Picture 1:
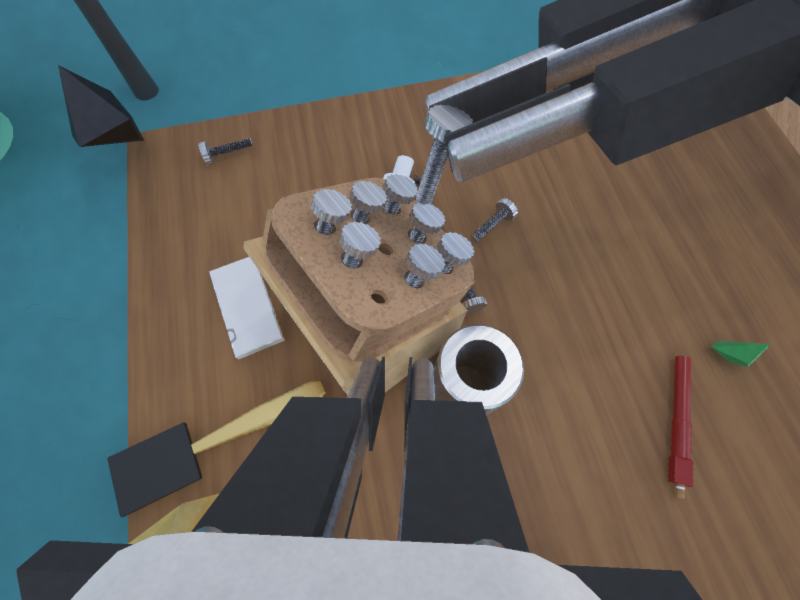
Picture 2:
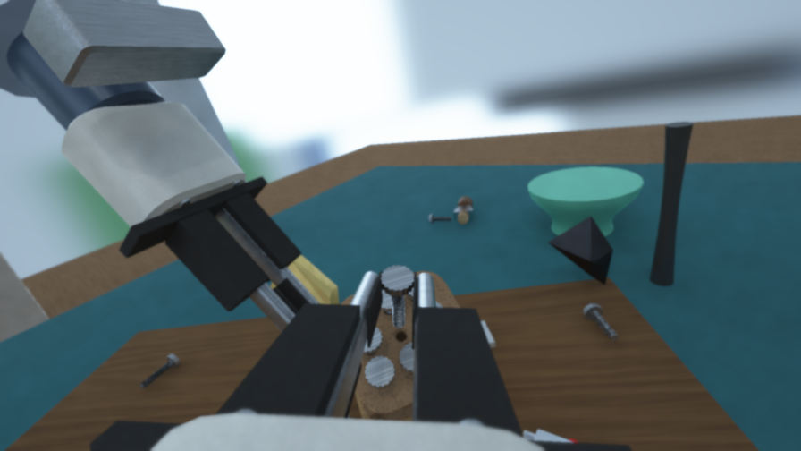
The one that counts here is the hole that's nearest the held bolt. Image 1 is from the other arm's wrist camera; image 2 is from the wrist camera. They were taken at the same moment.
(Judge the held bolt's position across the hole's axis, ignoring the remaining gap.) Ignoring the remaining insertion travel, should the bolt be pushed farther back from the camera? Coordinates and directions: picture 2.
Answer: Yes.

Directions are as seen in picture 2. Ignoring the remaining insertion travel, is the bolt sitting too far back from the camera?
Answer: No.

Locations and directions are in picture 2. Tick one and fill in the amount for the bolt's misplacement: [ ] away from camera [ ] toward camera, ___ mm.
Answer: Toward camera, 5.3 mm

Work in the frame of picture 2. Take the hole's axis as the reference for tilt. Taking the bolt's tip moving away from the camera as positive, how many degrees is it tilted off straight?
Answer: -8.6°

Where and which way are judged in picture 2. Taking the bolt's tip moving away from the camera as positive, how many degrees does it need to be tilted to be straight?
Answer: 8.6°

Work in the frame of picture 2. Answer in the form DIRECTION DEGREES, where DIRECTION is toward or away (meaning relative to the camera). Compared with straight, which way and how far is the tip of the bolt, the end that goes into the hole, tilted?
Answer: toward 8.6
